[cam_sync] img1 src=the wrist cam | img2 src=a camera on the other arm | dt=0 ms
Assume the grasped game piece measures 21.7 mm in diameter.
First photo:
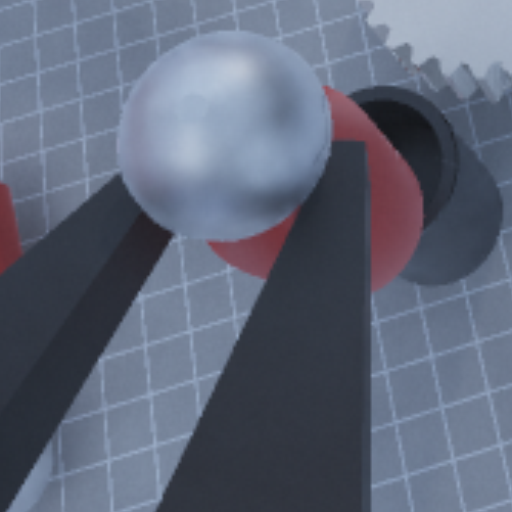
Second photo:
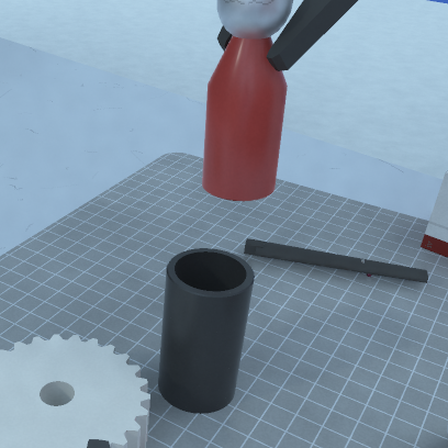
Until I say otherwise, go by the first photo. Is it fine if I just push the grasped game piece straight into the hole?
Not yet. Tilt the grasped game piece's rear end 4° left, pivoting on its leading end. Shift the grasped game piece 3.0 mm left and 11.7 mm toward the top of the picture. Then push it straight in.
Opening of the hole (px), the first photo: [375, 166]
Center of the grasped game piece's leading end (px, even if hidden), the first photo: [346, 217]
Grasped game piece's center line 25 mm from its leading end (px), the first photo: [299, 184]
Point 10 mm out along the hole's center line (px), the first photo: [359, 153]
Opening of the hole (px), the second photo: [210, 270]
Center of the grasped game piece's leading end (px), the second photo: [238, 186]
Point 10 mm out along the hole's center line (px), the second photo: [213, 242]
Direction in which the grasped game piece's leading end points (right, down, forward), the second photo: [0.01, 0.85, 0.52]
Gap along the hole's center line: 23.9 mm
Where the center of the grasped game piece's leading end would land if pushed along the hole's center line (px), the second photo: [228, 254]
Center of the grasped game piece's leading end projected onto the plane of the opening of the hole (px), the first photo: [388, 241]
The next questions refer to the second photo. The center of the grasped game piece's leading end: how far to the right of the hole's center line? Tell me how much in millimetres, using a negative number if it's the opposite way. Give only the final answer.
5.1
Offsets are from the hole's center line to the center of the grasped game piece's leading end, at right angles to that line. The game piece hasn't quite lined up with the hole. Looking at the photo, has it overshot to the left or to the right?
It has overshot to the right.
